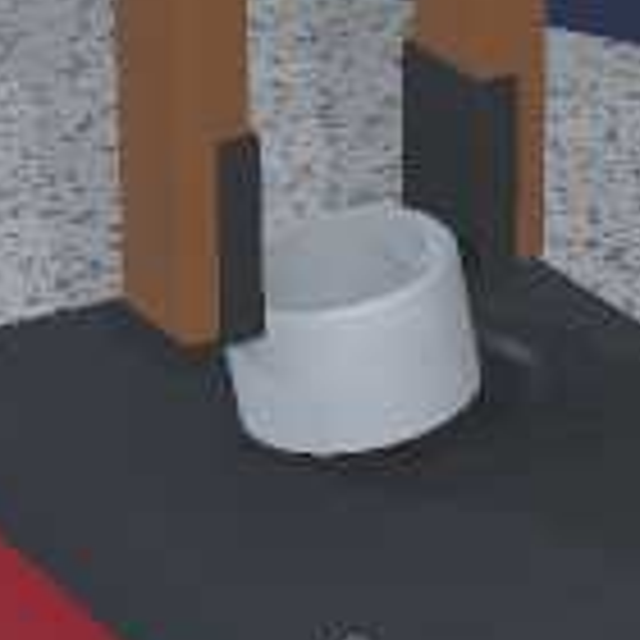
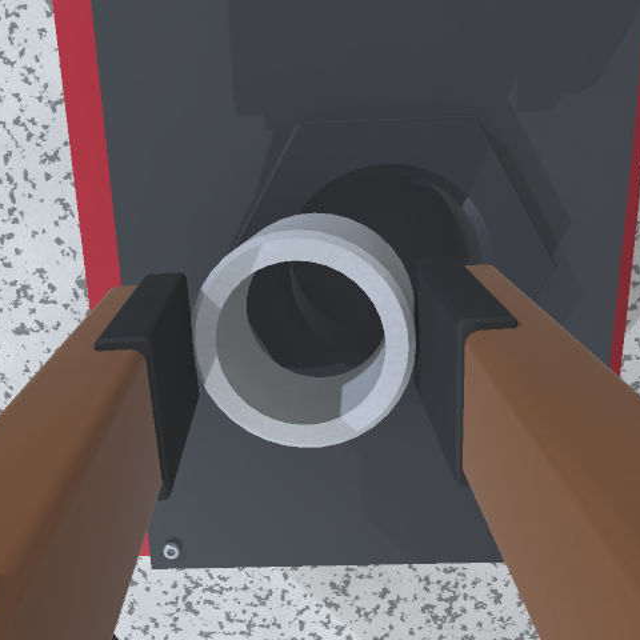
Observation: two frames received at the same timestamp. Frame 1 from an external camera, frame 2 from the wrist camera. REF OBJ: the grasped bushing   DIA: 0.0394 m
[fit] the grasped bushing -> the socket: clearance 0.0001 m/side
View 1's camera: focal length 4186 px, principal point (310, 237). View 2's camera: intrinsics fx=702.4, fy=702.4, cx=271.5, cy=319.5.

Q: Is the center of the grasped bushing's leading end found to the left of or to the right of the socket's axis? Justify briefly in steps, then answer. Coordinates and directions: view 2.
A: Leading end at (316, 309), socket at (386, 271)
Gap along the axis ≈ 3.3 mm
Pushed straight in, it lands at (316, 305)
Its miss has a component of 77.3 px to the left
Scale that way ≈ 4.85 px/mm
Offset = 77.3 / 4.85 = 15.9 mm
Final answer: left

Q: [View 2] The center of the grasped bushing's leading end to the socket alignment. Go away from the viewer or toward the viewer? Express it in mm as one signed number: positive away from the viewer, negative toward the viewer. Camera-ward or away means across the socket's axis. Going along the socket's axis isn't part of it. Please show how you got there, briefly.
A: View 2: leading end at (316, 309), socket at (386, 271)
View 1: leading end at (360, 392), socket at (418, 377)
Let g be the gap along the axis, d the offset away from view 2's camera, and s the offset to the right in view 2
s ≈ -15.9 mm
In view 2 it looks -0.4 mm out along the axis: 0.26 g + 0.94 d + 0.2 s = -0.4
In view 1 it looks -2.4 mm out along the axis: 0.91 g - 0.28 d + 0.3 s = -2.4
Solving: g = 3.2 mm, d = 2.1 mm
Final answer: -2.1

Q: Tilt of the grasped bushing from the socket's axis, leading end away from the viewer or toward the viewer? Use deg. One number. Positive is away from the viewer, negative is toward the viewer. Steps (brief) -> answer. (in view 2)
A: Leading end at (316, 309)
20 mm back along its center line: (302, 337)
If it were straight, that would be at (320, 340)
The difference has a component of 8.1 px toward the viewer
At about 5.36 px/mm, that's 8.1 / 5.36 = 1.5 mm
Its rear end leans asin(1.5 / 20) = 4° that way, so its leading end points away from the viewer
Final answer: 4

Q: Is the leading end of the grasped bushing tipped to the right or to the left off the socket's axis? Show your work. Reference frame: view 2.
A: Leading end at (316, 309)
20 mm back along its center line: (302, 337)
If it were straight, that would be at (320, 340)
The difference has a component of 16.1 px to the left
At about 5.62 px/mm, that's 16.1 / 5.62 = 2.9 mm
Its rear end leans asin(2.9 / 20) = 8° that way, so its leading end points to the right
Final answer: right

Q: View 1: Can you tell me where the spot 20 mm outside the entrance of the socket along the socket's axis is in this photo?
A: (416, 265)

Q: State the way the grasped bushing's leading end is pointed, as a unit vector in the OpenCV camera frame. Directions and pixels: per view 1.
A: [0.18, 0.89, 0.42]

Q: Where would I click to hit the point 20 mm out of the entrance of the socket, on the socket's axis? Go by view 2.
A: (401, 297)

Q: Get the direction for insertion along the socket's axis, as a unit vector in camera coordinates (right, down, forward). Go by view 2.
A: [0.02, -0.29, 0.96]

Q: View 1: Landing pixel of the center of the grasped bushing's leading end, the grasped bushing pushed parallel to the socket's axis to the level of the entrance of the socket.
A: (360, 411)

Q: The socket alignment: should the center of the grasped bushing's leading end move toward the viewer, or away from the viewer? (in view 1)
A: away

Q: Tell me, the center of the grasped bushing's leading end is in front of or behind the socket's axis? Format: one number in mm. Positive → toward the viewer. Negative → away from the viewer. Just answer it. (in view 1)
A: 13.0
